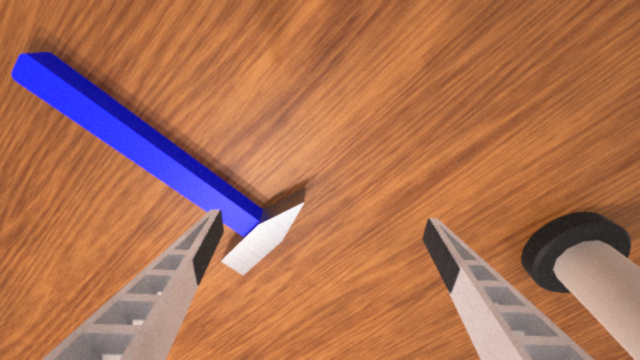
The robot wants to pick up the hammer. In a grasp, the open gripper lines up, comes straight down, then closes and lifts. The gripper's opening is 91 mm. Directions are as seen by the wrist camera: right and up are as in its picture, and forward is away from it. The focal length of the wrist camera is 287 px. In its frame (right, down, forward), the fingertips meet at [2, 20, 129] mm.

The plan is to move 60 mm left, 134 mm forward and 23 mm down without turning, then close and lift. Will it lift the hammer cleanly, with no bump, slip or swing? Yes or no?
Yes

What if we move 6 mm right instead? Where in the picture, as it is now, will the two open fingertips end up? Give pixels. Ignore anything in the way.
[235, 220] and [437, 228]

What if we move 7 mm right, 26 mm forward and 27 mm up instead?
[252, 162] and [420, 170]

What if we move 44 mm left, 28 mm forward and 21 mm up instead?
[159, 173] and [327, 181]

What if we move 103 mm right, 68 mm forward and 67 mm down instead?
[407, 305] and [537, 309]
